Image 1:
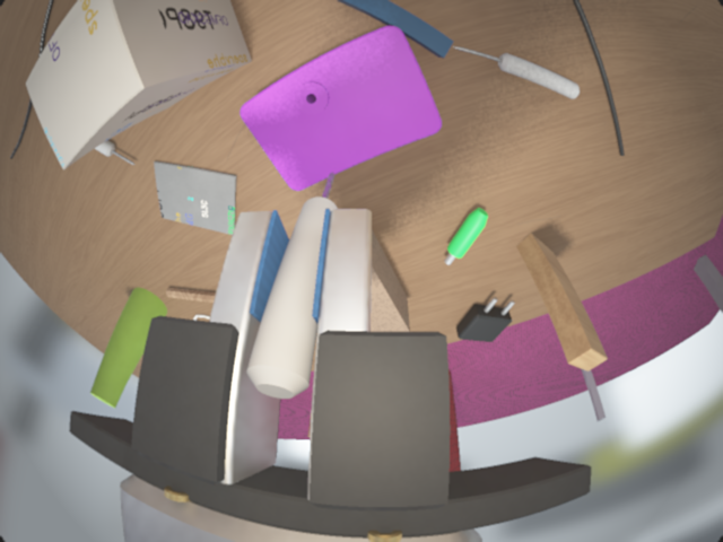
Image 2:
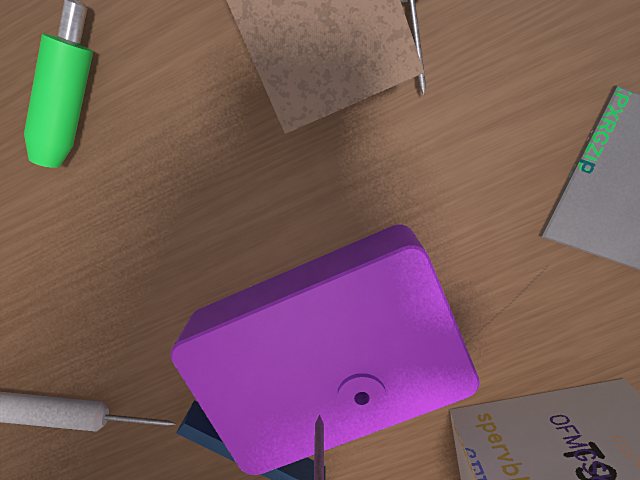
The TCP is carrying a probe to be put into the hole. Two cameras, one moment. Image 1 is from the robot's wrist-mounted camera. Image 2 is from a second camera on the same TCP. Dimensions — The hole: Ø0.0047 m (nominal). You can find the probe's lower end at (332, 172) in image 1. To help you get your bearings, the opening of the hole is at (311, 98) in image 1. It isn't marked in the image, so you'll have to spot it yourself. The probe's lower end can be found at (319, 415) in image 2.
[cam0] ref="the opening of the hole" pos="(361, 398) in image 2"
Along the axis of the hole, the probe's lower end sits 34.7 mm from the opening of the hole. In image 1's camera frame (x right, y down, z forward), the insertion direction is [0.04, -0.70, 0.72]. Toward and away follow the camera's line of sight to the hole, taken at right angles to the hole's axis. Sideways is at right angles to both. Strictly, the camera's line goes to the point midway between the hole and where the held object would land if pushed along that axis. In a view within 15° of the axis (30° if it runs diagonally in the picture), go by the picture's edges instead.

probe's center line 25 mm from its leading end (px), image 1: (321, 209)
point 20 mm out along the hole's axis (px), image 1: (300, 107)
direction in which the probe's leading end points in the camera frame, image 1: [0.04, -0.70, 0.72]
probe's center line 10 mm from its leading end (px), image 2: (319, 449)
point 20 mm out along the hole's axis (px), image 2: (368, 446)
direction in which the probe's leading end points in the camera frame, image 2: [0.00, -0.30, 0.95]
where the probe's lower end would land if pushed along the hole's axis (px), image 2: (320, 335)
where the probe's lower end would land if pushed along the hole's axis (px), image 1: (342, 141)

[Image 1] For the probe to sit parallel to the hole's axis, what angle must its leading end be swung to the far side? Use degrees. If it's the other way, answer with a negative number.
0

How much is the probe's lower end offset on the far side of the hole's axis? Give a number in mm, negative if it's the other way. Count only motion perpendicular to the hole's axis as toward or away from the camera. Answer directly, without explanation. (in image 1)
9.6

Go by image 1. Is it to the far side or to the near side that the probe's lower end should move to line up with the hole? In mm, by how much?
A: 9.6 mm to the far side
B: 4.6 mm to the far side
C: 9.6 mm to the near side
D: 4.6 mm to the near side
C

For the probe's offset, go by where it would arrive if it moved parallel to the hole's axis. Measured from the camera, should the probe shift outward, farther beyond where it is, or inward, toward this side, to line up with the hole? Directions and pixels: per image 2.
Outward
